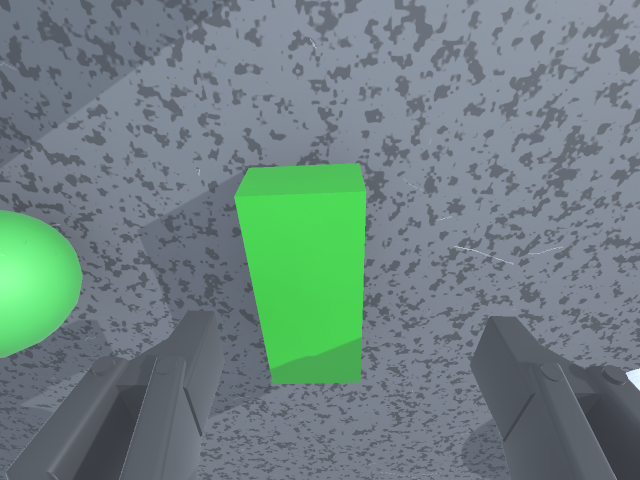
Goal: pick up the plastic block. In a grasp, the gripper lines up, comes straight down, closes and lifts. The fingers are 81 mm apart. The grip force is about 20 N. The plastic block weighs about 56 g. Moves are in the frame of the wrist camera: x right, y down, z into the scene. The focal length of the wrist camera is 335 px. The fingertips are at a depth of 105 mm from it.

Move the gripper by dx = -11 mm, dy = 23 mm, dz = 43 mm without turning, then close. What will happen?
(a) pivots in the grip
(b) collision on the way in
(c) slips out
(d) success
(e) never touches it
d

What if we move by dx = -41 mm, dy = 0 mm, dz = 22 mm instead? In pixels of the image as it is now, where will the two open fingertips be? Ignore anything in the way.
(129, 321) and (343, 324)
